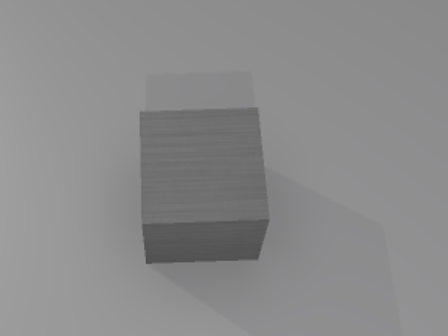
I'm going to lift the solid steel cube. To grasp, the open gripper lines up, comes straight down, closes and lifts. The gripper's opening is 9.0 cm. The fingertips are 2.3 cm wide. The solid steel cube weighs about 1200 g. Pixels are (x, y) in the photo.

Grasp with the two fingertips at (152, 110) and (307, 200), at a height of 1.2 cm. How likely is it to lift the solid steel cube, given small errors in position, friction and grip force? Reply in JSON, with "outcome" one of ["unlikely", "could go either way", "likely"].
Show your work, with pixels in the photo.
Way in: clear.
The fingers overlap it by 4.2 cm from their tips.
They meet a corner or a slope.
That's too steep for friction to hold.
Answer: {"outcome": "unlikely"}
